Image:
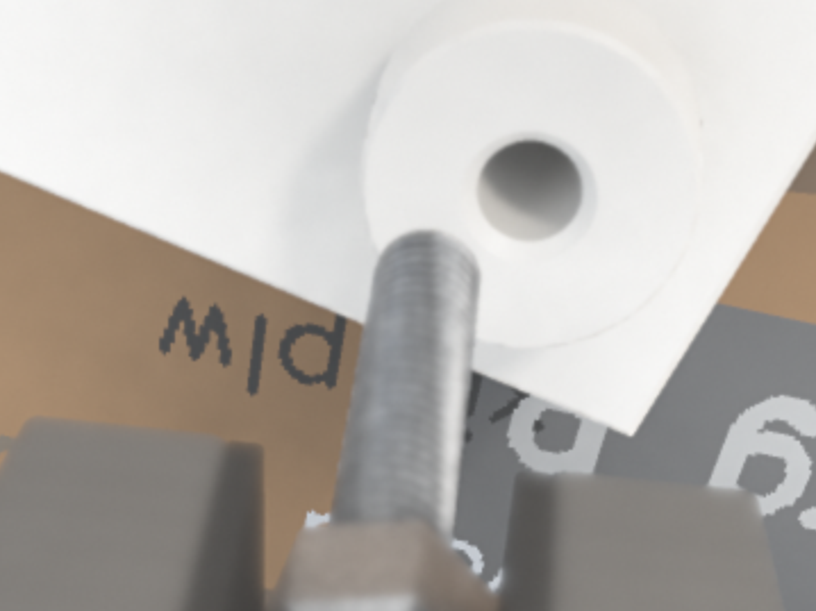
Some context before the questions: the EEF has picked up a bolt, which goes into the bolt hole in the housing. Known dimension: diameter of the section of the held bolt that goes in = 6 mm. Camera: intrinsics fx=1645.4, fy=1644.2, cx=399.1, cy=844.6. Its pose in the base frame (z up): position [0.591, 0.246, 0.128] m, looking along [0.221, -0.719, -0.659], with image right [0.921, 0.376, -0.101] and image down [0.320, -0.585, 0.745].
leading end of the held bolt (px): (427,275)
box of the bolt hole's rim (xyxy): [475, 147, 582, 249]
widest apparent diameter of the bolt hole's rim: 107 px
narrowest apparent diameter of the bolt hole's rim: 102 px
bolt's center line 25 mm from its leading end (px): (384,574)
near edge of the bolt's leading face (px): (433,227)
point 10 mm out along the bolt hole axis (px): (520,282)
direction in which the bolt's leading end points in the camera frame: [0.09, -0.77, 0.63]
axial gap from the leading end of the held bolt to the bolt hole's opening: 14.6 mm
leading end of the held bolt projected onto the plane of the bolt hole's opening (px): (449,152)
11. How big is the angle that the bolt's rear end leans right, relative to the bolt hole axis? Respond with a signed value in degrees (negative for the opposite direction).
0.8
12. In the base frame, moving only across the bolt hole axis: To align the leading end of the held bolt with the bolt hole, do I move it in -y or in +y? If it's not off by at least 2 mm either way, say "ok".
ok
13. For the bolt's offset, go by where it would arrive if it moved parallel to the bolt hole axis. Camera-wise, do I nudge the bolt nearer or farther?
farther
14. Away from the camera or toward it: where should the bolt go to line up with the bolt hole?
Away from it
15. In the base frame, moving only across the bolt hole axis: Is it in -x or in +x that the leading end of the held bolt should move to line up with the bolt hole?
+x
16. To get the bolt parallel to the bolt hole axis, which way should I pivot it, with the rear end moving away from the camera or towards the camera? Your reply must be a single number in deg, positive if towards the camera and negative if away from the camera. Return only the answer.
2.2
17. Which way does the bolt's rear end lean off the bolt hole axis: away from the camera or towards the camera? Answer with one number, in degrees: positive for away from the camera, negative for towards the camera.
2.2
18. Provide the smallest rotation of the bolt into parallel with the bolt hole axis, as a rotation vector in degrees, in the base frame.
[-2, -1, 0]
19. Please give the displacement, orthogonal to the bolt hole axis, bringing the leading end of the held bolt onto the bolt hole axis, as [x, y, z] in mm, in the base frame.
[5.7, -0.6, 0.0]
